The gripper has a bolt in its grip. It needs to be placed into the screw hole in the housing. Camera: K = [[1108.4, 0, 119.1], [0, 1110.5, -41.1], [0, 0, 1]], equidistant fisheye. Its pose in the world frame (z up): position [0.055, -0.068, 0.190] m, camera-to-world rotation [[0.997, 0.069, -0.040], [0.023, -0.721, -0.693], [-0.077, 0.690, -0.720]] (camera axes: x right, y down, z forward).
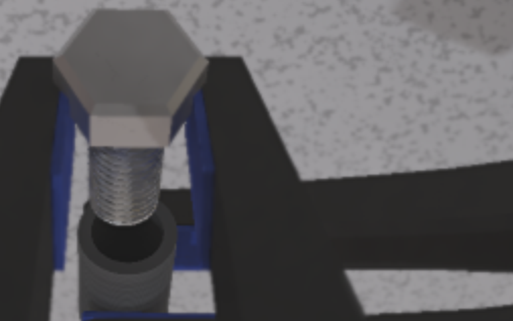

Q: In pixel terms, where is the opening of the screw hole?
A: x=127, y=231
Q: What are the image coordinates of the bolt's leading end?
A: x=123, y=196
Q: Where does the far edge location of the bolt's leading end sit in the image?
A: x=125, y=166
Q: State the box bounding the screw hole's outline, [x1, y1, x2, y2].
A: [91, 201, 163, 262]
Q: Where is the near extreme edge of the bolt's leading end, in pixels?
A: x=122, y=226
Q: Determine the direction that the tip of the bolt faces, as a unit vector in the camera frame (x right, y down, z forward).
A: [-0.02, 0.68, 0.74]
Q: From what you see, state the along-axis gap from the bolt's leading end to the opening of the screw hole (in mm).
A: 6.8 mm
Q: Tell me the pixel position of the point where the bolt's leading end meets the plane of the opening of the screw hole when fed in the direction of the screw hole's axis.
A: x=122, y=223
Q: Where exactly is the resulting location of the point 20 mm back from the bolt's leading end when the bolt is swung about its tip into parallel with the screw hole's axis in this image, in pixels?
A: x=127, y=105
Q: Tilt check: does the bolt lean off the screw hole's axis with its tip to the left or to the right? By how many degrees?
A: 0°
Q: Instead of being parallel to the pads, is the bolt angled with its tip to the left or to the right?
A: left
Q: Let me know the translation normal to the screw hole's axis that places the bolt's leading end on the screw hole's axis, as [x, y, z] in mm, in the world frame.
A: [0.8, 0.0, 1.4]
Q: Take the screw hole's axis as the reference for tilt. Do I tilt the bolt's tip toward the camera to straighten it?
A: Yes.
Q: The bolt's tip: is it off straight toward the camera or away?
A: Away, by 4°.
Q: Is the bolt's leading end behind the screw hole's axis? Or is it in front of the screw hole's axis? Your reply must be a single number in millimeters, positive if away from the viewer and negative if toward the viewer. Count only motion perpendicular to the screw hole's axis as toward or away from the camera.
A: 1.4
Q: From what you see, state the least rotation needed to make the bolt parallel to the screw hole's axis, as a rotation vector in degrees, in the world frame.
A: [-4, 0, 0]
